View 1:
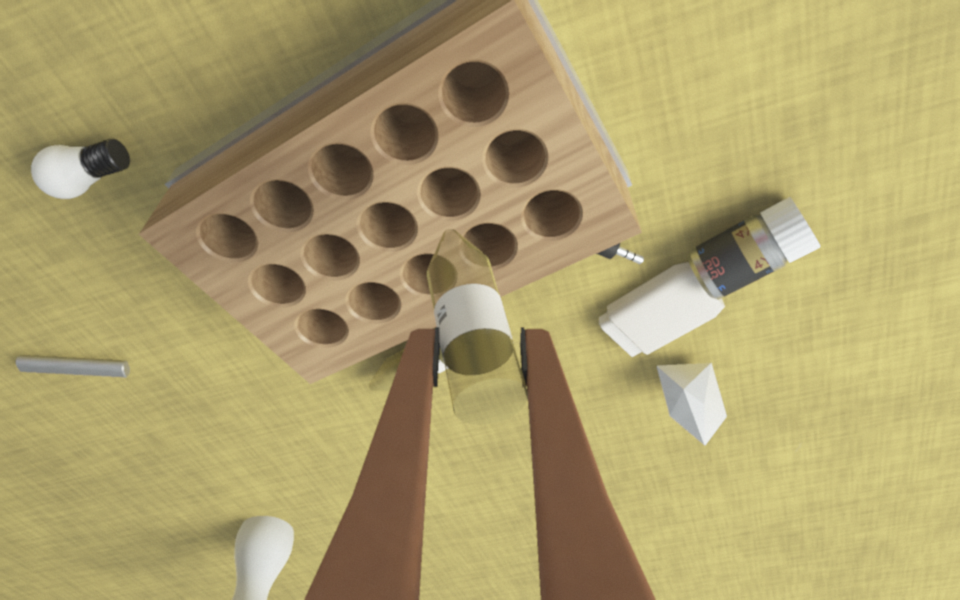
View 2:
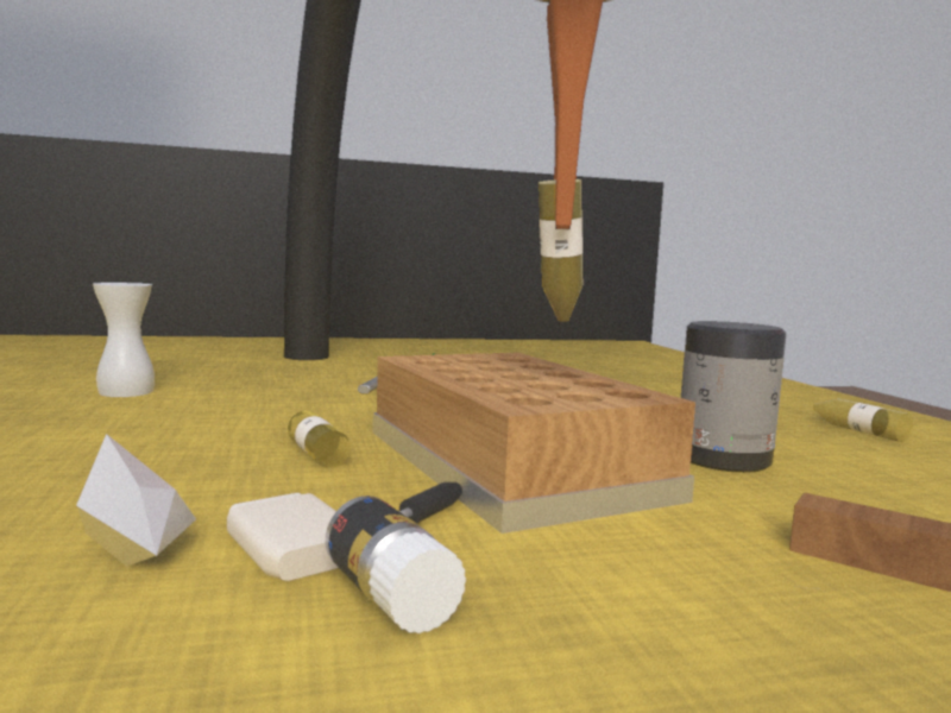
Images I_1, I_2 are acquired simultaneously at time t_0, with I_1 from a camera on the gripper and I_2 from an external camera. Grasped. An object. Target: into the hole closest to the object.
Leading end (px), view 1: (449, 234)
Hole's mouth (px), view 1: (449, 194)
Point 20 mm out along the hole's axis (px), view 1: (446, 230)
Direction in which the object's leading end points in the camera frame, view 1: [-0.19, -0.71, 0.68]
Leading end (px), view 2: (563, 320)
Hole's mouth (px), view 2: (547, 385)
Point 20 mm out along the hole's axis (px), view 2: (550, 340)
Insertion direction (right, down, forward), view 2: [-0.04, 0.99, 0.14]
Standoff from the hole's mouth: 29.5 mm
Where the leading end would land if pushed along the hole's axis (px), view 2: (559, 387)
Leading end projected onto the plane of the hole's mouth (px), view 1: (453, 180)
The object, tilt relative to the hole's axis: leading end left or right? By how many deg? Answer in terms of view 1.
11° left
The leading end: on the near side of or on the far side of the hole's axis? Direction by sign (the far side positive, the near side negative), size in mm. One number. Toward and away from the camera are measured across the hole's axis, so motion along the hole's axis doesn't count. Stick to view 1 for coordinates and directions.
-5.2
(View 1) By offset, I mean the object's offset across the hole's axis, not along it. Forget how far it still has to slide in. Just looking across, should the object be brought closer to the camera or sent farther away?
farther away
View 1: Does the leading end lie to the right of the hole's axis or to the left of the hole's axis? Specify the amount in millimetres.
1.0 mm right
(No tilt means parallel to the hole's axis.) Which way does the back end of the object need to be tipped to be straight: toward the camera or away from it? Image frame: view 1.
The back end needs to be tipped toward the camera.
